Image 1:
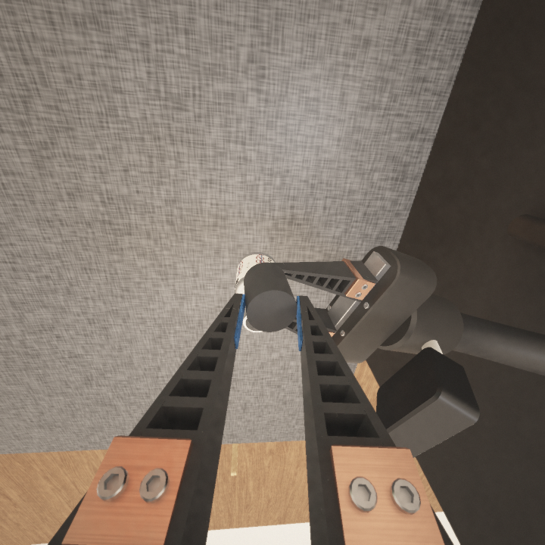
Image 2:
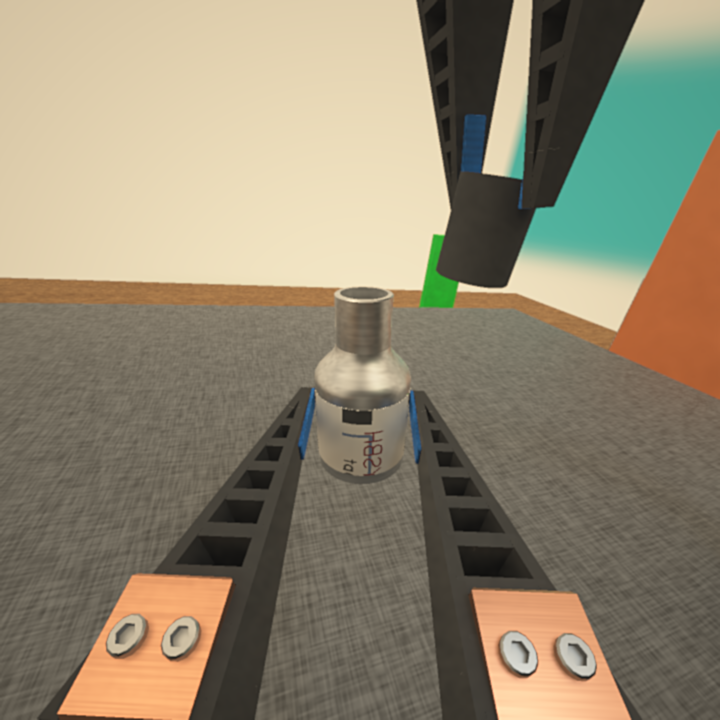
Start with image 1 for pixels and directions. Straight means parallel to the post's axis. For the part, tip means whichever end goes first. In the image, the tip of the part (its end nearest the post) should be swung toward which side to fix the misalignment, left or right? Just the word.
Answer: right
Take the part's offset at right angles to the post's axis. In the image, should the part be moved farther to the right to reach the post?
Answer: No
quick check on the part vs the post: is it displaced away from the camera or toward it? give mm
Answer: toward the camera, 34 mm
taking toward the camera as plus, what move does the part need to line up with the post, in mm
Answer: -34 mm
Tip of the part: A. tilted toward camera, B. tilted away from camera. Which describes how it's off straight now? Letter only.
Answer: B
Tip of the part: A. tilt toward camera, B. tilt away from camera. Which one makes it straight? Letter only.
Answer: A
